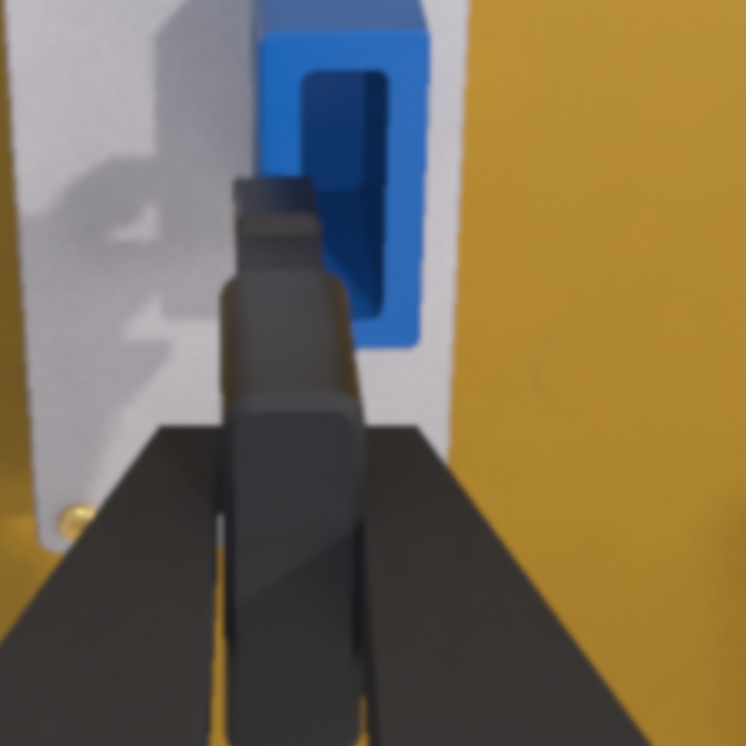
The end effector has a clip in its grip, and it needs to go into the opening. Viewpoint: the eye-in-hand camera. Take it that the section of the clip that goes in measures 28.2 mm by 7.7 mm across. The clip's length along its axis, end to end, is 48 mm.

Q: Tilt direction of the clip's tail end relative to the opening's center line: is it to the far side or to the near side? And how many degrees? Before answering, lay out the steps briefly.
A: Leading end at (273, 296)
30 mm back along its center line: (285, 462)
If it were straight, that would be at (287, 499)
The difference has a component of 35.2 px to the near side
At about 9.61 px/mm, that's 35.2 / 9.61 = 3.7 mm
Its tail end leans asin(3.7 / 30) = 7° that way, so its leading end points to the far side
=> 7° to the near side
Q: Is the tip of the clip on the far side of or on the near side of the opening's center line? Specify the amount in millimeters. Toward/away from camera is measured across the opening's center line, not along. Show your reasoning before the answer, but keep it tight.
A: Leading end at (273, 296), opening at (343, 199)
Gap along the axis ≈ 7.5 mm
Pushed straight in, it lands at (270, 253)
Its miss has a component of 46.7 px to the far side
Scale that way ≈ 8.5 px/mm
Offset = 46.7 / 8.5 = 5.5 mm
=> 5.5 mm to the far side
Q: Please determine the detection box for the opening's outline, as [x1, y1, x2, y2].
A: [298, 68, 390, 322]
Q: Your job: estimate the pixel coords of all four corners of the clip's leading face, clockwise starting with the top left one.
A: (232, 177), (312, 175), (312, 410), (235, 412)
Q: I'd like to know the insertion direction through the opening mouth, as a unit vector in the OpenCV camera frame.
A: [-0.05, -0.41, 0.91]
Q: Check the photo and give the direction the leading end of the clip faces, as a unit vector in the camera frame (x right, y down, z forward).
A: [-0.04, -0.30, 0.95]
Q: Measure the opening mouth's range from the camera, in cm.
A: 19.8 cm
